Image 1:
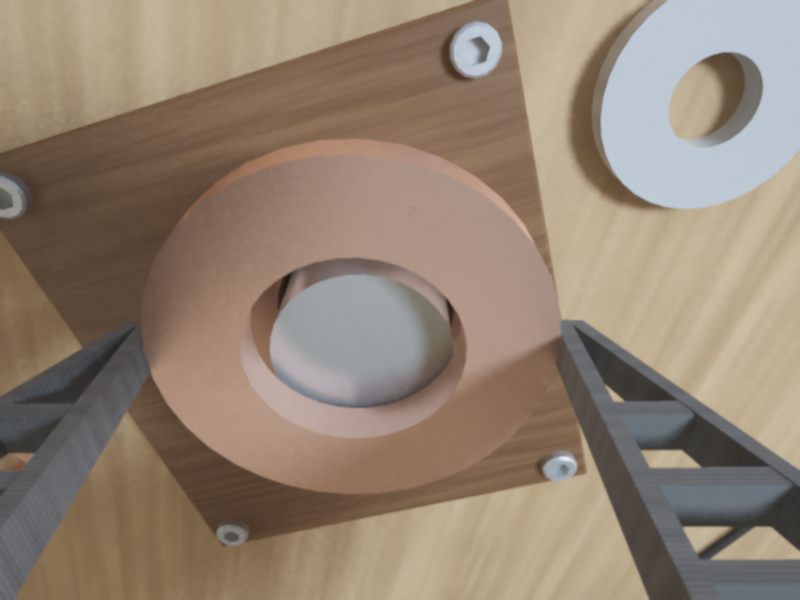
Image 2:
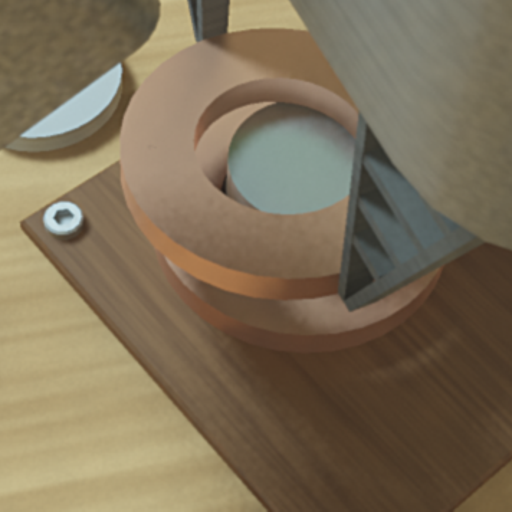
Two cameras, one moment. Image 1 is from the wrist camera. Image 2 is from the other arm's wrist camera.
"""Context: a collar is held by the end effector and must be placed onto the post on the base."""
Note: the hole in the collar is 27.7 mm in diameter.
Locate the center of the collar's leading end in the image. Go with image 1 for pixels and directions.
(356, 330)
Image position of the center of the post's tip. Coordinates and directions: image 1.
(362, 355)
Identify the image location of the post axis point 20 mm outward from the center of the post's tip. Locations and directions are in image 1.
(352, 465)
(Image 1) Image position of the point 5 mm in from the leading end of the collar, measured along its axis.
(355, 353)
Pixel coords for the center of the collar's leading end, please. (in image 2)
(279, 166)
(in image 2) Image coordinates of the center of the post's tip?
(306, 159)
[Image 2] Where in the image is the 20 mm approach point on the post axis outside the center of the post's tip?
(315, 78)
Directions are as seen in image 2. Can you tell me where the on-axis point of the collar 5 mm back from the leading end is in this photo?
(282, 146)
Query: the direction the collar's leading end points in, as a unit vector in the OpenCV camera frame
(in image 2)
[-0.04, 0.67, 0.74]
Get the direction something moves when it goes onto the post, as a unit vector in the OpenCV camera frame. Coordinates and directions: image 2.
[-0.02, 0.64, 0.77]
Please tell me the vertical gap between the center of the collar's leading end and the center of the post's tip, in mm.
1
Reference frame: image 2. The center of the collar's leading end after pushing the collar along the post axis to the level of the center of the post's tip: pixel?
(279, 171)
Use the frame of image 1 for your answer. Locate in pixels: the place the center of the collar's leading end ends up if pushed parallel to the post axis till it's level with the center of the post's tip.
(357, 325)
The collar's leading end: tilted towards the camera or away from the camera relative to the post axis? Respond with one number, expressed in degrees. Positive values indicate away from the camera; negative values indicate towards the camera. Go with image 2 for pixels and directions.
-2
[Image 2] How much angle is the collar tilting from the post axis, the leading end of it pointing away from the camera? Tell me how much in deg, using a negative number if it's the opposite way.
-2
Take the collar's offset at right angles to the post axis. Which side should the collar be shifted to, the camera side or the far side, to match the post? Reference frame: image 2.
The far side, 3 mm.
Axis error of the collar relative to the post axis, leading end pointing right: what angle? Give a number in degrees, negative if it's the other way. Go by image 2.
-1
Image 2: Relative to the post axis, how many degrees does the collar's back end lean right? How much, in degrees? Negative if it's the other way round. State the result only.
1
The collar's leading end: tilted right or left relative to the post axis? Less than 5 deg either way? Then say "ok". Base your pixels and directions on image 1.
ok
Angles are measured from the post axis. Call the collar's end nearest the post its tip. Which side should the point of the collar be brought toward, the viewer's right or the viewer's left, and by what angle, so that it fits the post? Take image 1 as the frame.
The viewer's right, 2°
